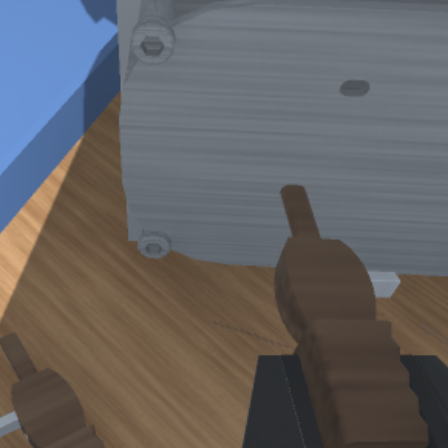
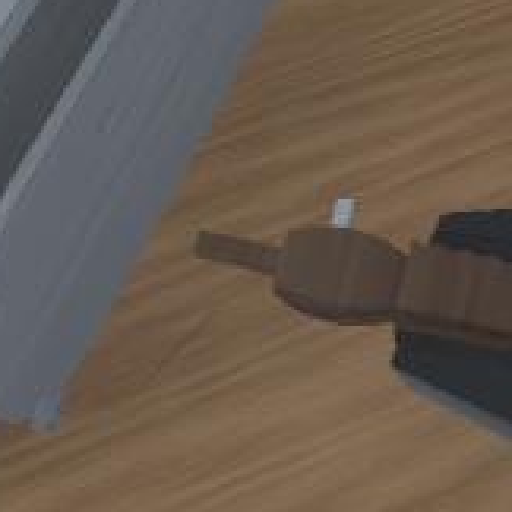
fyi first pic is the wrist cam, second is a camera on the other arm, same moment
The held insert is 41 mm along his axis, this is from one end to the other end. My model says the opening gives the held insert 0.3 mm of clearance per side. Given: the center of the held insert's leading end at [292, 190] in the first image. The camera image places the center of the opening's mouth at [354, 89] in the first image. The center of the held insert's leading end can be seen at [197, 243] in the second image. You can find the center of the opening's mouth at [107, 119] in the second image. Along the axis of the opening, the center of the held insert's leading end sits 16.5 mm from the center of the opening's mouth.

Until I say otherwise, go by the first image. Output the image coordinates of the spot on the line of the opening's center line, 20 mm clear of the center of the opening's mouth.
[368, 184]
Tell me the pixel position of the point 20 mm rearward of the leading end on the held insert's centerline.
[326, 302]
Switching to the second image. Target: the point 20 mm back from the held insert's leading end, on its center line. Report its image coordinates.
[353, 277]
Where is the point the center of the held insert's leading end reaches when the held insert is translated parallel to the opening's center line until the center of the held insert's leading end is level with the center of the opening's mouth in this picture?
[79, 195]
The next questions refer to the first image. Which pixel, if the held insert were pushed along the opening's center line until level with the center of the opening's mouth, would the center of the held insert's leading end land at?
[288, 114]
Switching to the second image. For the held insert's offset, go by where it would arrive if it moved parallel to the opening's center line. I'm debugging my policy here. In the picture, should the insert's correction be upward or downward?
Upward
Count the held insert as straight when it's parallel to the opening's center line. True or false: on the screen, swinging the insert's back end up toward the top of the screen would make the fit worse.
True
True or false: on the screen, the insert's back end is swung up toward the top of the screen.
True
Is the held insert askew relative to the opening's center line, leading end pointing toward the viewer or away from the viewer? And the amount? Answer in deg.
2° toward
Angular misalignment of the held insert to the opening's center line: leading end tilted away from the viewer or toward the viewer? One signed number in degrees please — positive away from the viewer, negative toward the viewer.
-2
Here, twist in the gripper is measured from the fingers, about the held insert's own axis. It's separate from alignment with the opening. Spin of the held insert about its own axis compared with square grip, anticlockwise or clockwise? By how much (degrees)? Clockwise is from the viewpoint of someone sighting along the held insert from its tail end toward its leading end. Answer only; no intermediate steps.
9° clockwise
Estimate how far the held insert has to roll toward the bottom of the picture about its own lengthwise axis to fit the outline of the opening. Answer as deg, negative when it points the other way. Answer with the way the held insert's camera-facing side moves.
9
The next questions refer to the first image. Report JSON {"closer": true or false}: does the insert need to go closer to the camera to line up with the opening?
{"closer": true}
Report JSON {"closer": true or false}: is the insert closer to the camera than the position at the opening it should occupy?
{"closer": false}
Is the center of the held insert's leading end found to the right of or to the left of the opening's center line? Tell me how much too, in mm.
9.9 mm left
